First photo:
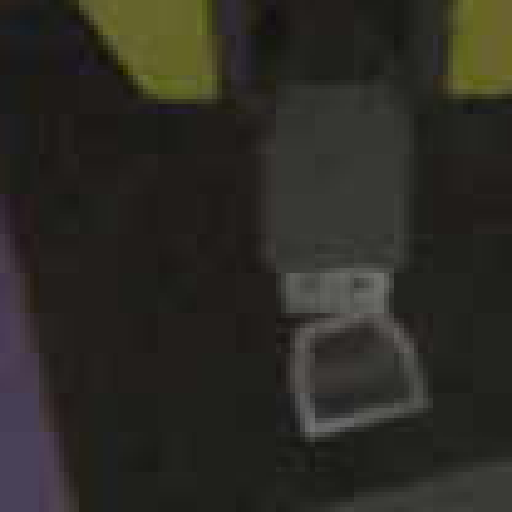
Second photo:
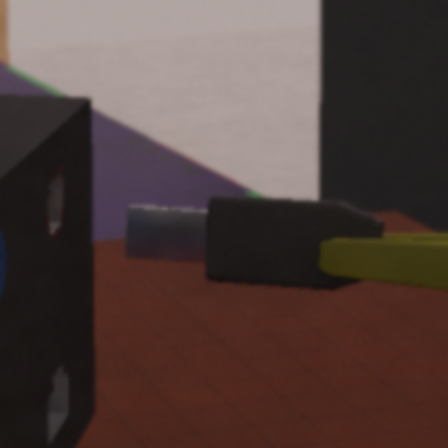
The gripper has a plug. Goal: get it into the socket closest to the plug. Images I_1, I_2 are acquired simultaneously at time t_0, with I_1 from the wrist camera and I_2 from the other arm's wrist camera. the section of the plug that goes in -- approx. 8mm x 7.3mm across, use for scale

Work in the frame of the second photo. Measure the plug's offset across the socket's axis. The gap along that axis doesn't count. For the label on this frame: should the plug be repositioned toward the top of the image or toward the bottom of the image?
Top

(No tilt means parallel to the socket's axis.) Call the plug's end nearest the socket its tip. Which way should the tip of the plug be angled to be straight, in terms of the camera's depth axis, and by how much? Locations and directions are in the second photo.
Toward the camera, 2°

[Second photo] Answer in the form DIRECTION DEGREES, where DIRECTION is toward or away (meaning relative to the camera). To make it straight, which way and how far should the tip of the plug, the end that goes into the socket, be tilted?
toward 2

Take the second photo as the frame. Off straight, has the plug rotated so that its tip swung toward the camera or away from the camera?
Away from the camera

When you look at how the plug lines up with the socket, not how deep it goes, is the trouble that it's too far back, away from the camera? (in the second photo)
Yes

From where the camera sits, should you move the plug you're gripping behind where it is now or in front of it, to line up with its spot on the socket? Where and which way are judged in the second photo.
In front
